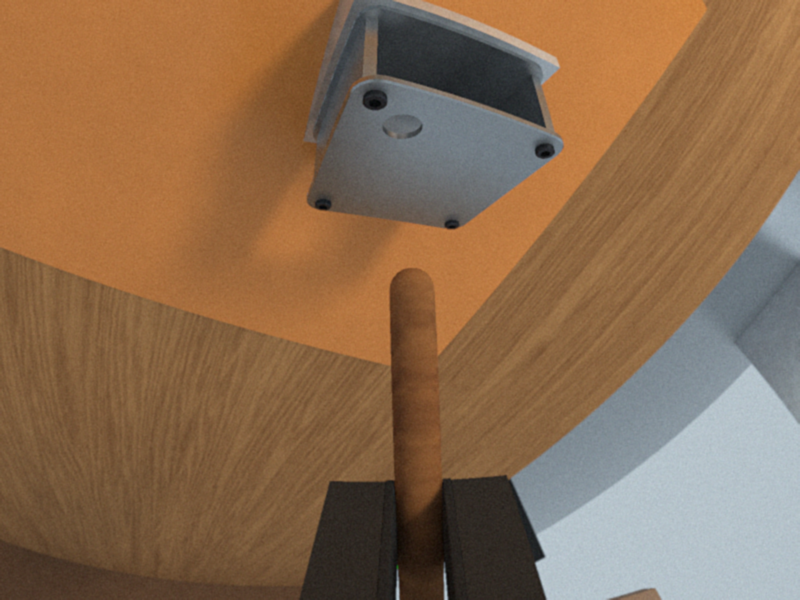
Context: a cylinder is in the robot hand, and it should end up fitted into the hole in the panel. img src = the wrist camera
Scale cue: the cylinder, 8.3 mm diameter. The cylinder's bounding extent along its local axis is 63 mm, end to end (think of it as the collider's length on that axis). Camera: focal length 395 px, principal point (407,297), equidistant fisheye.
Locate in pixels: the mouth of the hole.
(402,127)
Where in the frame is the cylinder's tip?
(411,269)
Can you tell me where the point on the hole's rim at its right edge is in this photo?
(422,126)
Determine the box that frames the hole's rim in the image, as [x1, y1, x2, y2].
[382, 114, 422, 139]
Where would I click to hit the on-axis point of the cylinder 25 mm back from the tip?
(415,405)
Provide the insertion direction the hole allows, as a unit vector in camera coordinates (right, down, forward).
[-0.03, -0.97, 0.25]
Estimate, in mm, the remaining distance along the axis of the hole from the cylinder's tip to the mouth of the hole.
35.1 mm
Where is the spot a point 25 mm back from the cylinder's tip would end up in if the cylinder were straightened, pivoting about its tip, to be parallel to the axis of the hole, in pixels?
(415,405)
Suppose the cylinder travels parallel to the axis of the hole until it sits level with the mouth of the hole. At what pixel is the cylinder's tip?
(406,121)
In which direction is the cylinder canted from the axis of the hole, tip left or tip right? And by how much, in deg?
0°
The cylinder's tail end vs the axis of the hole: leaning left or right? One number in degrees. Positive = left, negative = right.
0
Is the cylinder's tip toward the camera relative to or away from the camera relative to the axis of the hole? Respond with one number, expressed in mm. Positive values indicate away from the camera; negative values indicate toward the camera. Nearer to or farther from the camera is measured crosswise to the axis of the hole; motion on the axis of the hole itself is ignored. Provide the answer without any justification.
-1.9
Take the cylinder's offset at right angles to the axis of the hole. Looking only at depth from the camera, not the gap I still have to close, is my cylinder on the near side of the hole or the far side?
It's on the near side.
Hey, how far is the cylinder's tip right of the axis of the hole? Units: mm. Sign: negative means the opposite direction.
0.9
